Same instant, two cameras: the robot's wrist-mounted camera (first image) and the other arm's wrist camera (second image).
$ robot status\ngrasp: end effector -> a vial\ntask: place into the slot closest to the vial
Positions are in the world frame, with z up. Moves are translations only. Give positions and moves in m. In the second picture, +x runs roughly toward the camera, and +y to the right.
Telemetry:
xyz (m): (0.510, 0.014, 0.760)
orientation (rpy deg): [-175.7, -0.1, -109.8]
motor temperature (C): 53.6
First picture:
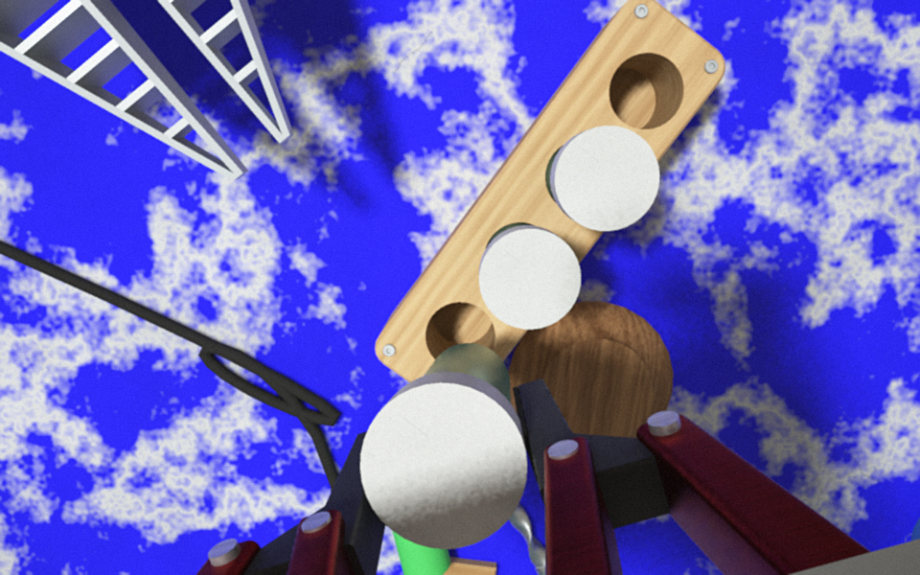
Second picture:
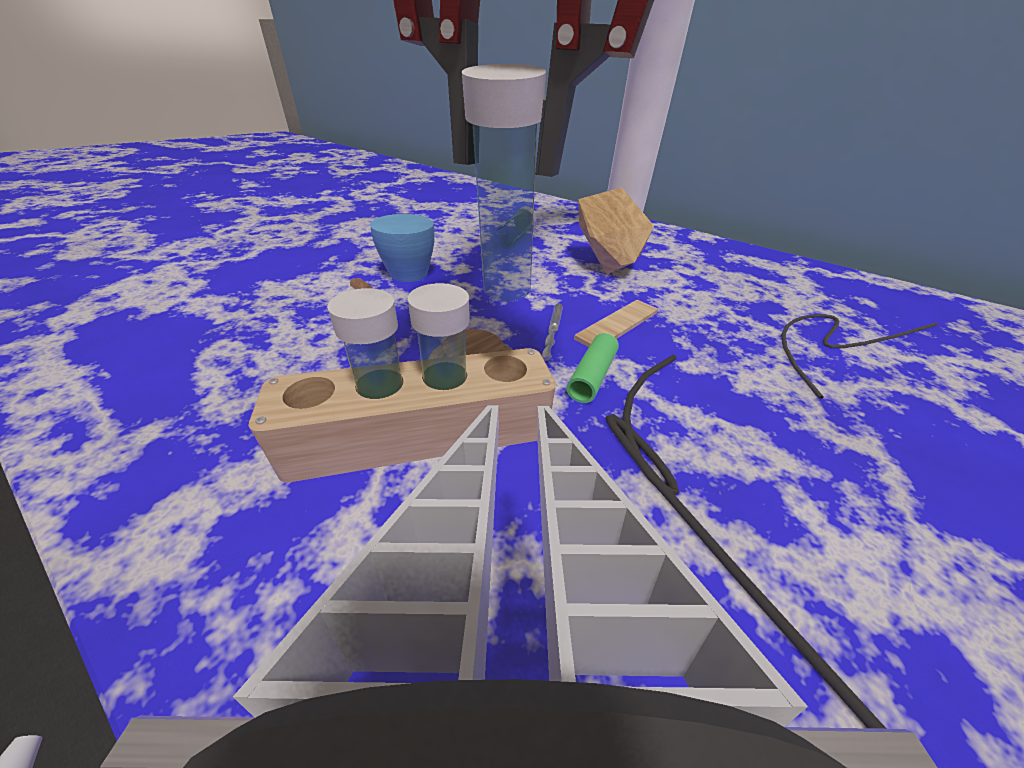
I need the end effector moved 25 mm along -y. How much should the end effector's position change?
(0.000, -0.025, 0.000)
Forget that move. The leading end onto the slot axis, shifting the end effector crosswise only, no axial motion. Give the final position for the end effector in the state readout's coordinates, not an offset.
(0.514, 0.015, 0.760)
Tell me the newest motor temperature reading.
53.6 C
